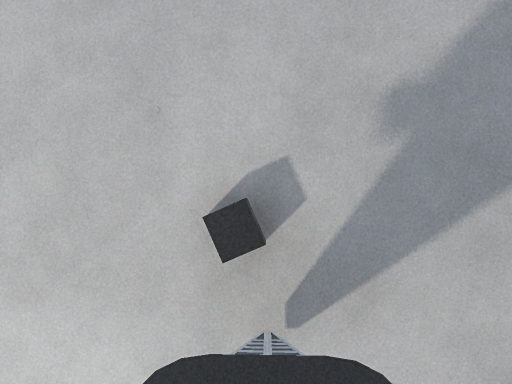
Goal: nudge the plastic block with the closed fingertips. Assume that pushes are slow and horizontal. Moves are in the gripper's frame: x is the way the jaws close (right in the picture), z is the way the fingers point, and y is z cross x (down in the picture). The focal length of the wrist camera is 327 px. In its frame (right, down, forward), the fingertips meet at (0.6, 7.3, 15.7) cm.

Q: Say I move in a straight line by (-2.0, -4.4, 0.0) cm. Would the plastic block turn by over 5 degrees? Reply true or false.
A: true

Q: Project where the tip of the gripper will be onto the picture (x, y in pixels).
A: (225, 253)

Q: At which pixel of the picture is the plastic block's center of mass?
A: (235, 229)

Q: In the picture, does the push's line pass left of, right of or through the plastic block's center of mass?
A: Left of it
